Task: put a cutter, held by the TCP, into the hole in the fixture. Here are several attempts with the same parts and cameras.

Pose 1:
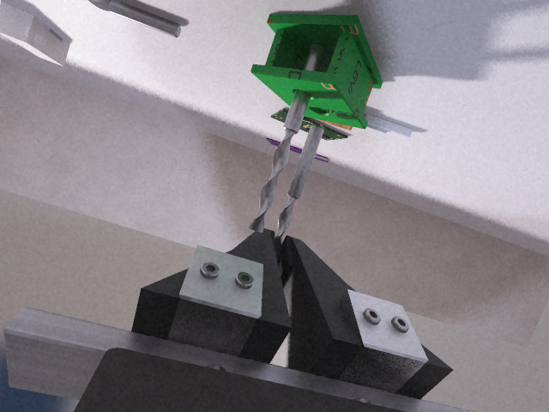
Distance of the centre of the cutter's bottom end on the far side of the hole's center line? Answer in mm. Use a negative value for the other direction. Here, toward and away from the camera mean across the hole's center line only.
3.1
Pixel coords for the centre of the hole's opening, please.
(319, 111)
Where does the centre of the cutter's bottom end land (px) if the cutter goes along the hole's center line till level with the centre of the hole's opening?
(322, 114)
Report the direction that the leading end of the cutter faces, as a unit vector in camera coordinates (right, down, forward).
[0.33, -0.94, -0.08]

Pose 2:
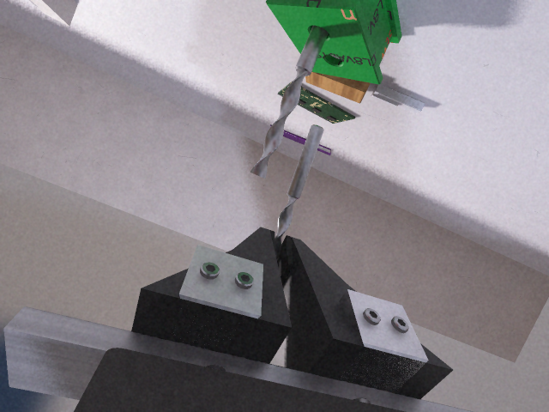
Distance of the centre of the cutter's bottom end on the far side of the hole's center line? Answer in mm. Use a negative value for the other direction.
7.7
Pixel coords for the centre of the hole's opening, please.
(333, 60)
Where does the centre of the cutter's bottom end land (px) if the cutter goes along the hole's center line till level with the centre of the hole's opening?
(341, 74)
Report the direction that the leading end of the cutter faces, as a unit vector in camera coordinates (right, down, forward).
[0.33, -0.94, -0.08]

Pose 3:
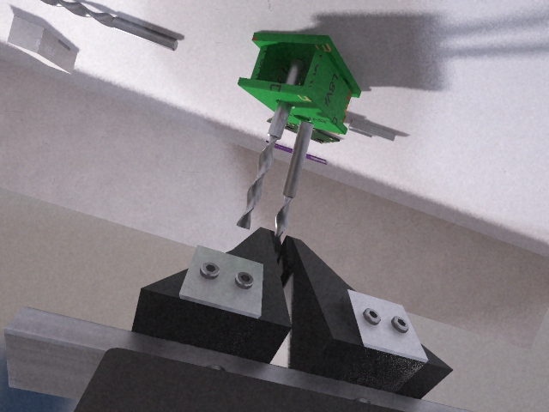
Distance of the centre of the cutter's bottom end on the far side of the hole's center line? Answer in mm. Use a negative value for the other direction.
-11.7
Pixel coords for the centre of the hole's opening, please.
(302, 118)
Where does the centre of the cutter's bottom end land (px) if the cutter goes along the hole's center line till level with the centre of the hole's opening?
(310, 114)
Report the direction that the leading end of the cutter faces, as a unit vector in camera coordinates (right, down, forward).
[0.24, -0.96, -0.17]

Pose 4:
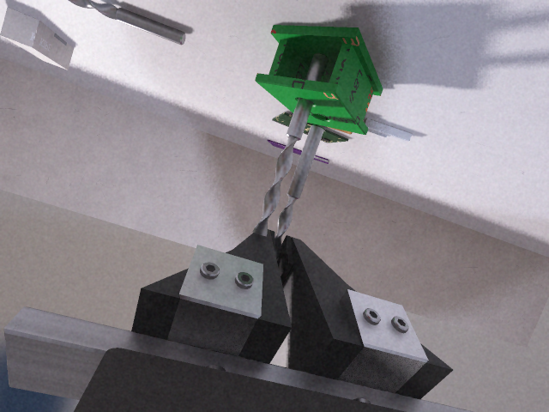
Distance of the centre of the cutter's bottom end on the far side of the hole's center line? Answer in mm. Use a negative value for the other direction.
0.0
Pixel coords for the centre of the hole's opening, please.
(321, 117)
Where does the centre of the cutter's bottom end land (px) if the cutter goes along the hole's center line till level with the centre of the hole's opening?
(321, 117)
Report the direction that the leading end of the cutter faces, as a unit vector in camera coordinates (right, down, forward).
[0.33, -0.94, -0.08]

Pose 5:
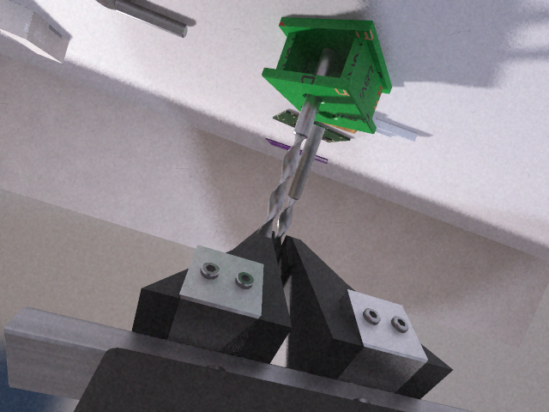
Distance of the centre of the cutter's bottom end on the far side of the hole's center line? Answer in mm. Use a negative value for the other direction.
-0.3
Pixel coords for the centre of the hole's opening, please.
(328, 115)
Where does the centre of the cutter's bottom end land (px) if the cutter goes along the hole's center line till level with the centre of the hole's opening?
(323, 113)
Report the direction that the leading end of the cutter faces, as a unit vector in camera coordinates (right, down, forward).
[0.33, -0.93, -0.16]

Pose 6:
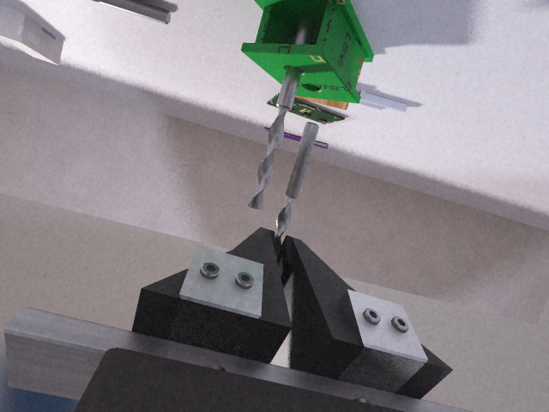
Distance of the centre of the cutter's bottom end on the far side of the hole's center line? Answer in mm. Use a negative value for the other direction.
-2.0
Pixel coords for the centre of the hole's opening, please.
(311, 88)
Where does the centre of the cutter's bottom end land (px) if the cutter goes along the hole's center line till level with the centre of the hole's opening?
(323, 89)
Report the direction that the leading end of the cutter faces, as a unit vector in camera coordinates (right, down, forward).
[0.28, -0.95, -0.15]

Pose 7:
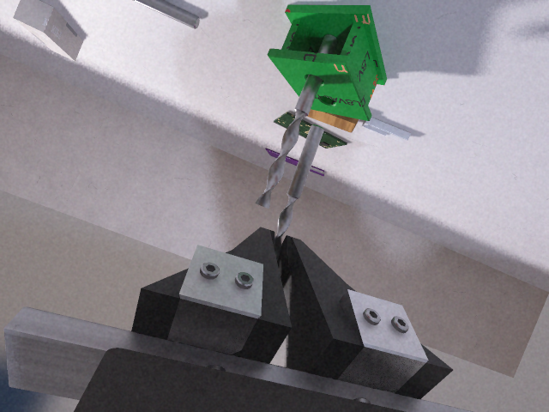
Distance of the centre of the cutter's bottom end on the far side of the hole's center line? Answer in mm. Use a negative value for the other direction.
-3.6
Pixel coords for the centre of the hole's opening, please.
(327, 101)
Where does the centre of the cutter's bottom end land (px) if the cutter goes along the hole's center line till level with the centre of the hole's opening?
(329, 98)
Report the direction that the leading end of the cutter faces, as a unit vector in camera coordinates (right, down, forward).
[0.33, -0.94, -0.08]

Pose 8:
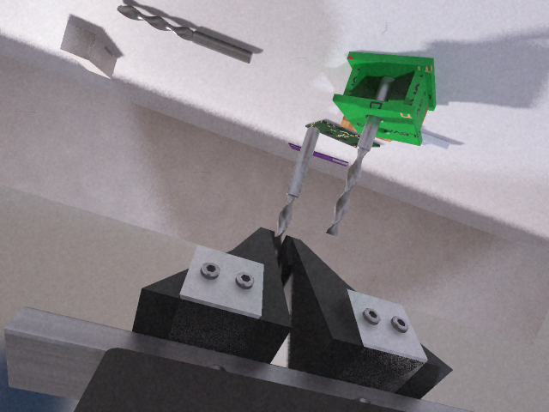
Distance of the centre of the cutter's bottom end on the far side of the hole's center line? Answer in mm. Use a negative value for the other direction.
-12.9
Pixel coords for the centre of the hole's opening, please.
(381, 130)
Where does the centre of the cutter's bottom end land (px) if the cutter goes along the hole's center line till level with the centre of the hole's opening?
(323, 104)
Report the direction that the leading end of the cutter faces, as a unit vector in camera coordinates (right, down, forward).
[0.31, -0.95, 0.04]
